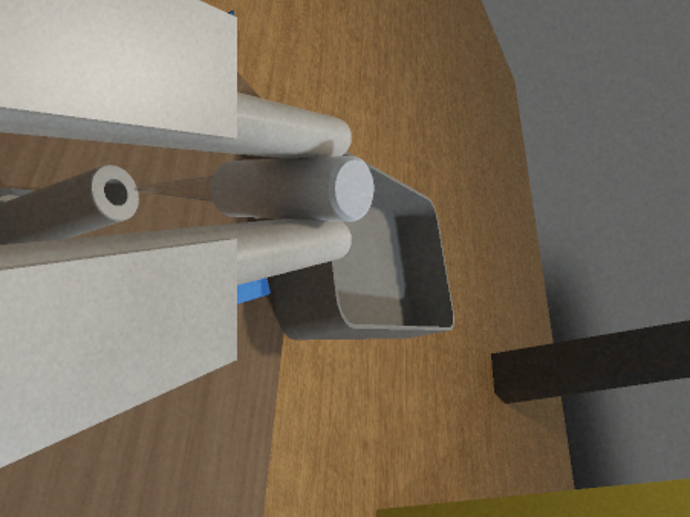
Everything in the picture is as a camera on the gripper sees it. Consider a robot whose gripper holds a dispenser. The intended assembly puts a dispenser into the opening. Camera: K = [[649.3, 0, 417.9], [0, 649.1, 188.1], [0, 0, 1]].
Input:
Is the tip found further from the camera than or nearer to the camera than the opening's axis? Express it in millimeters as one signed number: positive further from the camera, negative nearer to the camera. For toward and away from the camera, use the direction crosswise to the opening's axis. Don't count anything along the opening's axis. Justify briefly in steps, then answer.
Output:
Tip at (136, 188), opening at (116, 192)
Gap along the axis ≈ 8.2 mm
Pushed straight in, it lands at (117, 195)
Its miss has a component of 0.1 px further from the camera
Scale that way ≈ 2.55 px/mm
Offset = 0.1 / 2.55 = 0.0 mm
Answer: 0.0
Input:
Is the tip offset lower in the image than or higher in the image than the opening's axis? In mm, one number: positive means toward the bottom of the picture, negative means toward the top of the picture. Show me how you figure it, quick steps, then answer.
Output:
Tip at (136, 188), opening at (116, 192)
Gap along the axis ≈ 8.2 mm
Pushed straight in, it lands at (117, 195)
Its miss has a component of 3.0 px toward the bottom of the picture
Scale that way ≈ 3.27 px/mm
Offset = 3.0 / 3.27 = 0.9 mm
Answer: 0.9
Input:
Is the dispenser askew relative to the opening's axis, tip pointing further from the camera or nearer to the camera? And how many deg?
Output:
further, 17°
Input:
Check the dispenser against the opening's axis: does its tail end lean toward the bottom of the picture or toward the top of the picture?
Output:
down
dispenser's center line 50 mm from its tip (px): (241, 188)
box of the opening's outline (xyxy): [104, 178, 127, 206]
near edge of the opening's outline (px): (105, 196)
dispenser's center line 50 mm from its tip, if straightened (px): (268, 143)
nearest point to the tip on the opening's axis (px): (135, 185)
